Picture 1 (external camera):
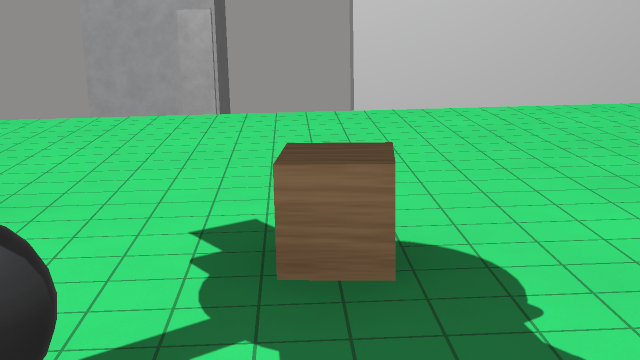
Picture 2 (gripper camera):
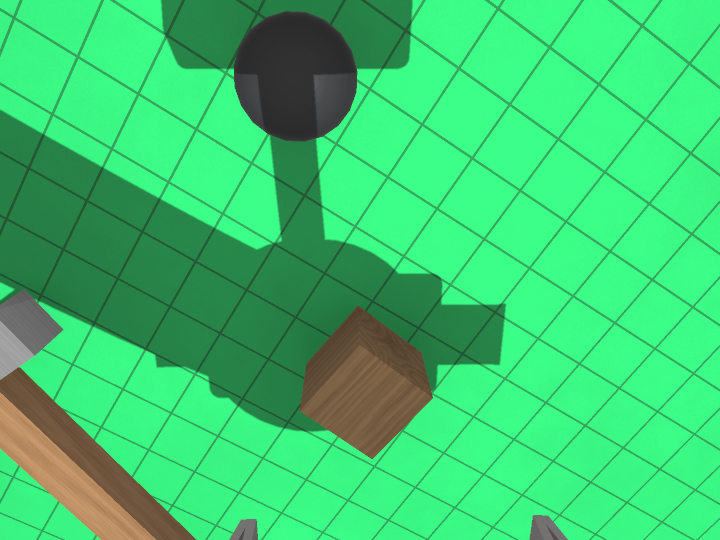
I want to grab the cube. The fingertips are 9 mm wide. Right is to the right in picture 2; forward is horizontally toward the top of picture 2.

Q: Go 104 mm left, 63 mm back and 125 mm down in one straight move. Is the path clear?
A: No.
